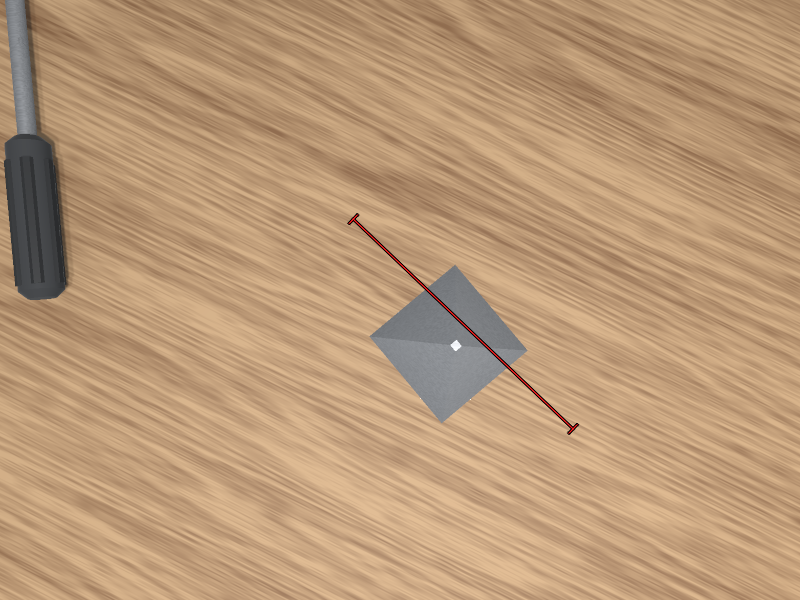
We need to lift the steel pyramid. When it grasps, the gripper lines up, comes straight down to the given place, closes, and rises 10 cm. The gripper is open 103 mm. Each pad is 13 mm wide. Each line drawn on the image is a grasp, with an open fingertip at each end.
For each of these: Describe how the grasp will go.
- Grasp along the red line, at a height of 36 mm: The fingers miss it, and close on air.
